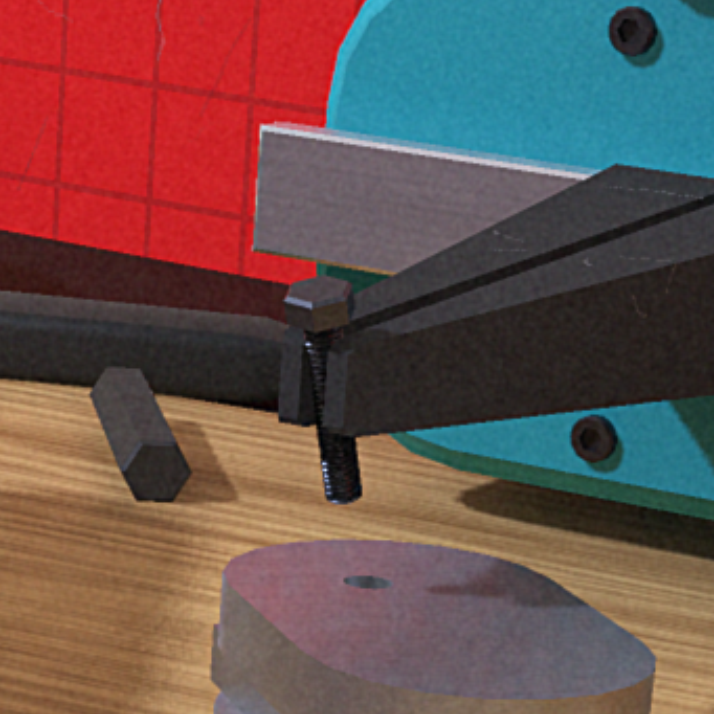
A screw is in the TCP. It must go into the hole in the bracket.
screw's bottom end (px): [344, 495]
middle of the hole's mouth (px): [368, 582]
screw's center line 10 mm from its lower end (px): [329, 379]
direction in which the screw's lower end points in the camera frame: [0.06, 0.84, 0.53]
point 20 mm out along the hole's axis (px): [387, 332]
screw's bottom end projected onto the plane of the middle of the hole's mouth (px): [336, 593]
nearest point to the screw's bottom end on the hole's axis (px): [375, 485]
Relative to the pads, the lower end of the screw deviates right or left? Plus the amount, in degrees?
1° right
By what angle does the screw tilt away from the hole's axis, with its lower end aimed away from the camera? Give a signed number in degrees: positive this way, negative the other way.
16
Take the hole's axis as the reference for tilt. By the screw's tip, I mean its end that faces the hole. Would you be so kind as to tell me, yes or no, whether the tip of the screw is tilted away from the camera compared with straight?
Yes
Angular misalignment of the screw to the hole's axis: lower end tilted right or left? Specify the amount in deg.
10° right
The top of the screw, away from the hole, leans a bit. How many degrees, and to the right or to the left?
10° to the left
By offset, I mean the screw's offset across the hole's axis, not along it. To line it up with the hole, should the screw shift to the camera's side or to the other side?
the other side
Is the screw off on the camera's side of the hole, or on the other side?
the camera's side
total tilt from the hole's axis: 19°
